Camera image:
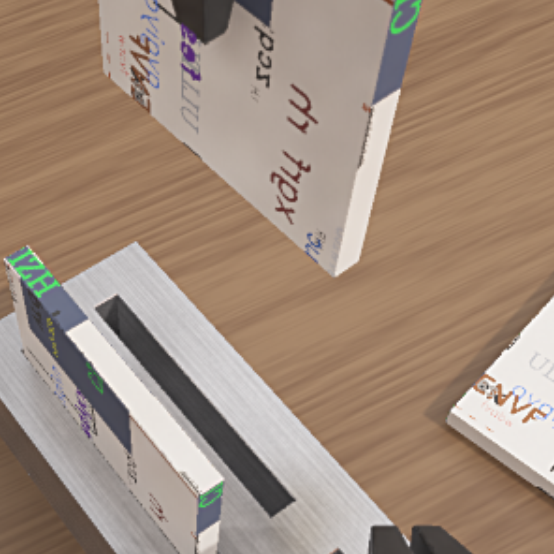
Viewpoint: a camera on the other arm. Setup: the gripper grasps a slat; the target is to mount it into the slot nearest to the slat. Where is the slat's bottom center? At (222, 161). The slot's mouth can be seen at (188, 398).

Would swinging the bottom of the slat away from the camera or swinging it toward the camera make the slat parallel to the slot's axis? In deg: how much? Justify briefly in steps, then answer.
If it were straight, the slat would be seen about 43° from end-on
It's seen about 43° from end-on
Its upper end leans 43 - 43 = 0°
Answer: 0°
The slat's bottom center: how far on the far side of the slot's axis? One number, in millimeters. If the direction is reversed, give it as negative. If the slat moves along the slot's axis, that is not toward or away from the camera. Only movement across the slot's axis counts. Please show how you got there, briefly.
Bottom at (222, 161), slot at (188, 398)
Gap along the axis ≈ 44.7 mm
Pushed straight in, it lands at (211, 332)
Its miss has a component of 66.9 px away from the camera
Scale that way ≈ 4.75 px/mm
Offset = 66.9 / 4.75 = 14.1 mm
Answer: 14.1
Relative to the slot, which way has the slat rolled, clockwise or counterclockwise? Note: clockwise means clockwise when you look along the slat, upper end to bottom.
counterclockwise
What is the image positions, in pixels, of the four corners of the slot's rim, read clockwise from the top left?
(93, 307), (116, 293), (295, 499), (271, 516)
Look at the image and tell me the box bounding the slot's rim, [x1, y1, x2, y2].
[93, 293, 295, 516]
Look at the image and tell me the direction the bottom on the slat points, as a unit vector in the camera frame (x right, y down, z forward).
[0.03, 0.51, 0.86]
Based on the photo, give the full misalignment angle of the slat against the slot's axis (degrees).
1°
